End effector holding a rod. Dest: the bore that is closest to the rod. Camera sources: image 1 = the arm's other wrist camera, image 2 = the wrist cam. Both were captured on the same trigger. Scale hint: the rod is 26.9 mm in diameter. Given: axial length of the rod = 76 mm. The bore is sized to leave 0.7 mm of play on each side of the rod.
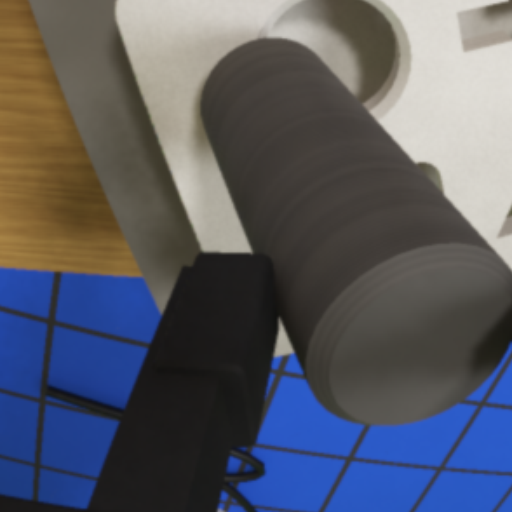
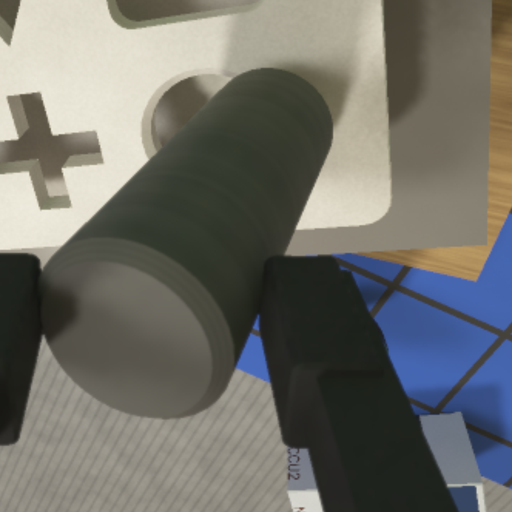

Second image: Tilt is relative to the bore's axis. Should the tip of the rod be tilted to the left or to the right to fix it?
The tip should be tilted to the left.
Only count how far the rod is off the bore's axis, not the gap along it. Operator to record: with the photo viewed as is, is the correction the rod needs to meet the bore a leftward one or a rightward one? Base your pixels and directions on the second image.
Leftward
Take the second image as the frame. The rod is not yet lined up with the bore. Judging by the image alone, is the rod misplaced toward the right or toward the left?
Toward the right
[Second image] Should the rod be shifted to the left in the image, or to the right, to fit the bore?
It should be shifted to the left.
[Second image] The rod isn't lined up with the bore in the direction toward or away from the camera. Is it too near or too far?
Too near
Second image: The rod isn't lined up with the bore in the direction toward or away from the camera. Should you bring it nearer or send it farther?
Farther
